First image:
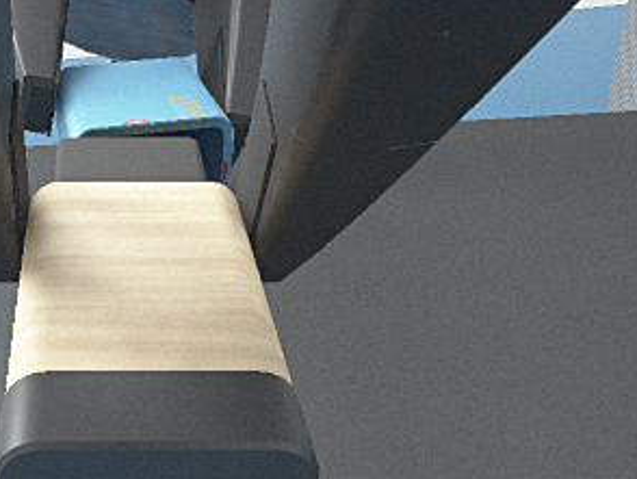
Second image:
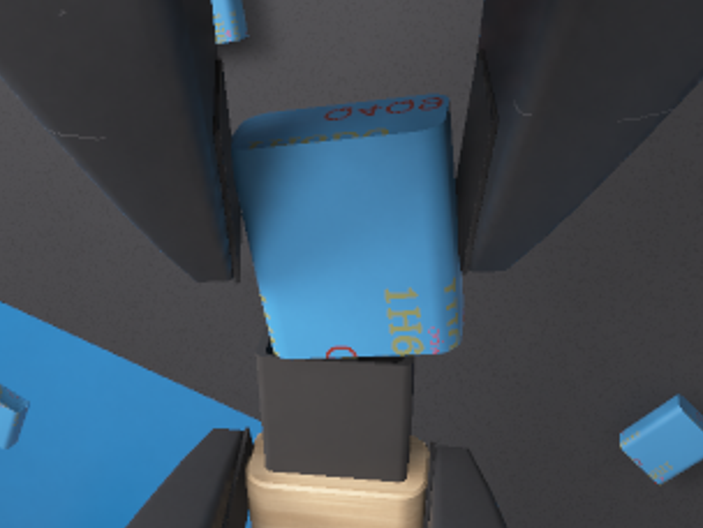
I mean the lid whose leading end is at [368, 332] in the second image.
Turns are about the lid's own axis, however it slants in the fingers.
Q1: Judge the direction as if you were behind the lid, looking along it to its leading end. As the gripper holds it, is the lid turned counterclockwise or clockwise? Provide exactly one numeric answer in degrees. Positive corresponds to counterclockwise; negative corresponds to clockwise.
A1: -12.8
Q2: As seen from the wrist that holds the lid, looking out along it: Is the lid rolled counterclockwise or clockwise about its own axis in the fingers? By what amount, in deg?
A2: Clockwise, 12.8 deg
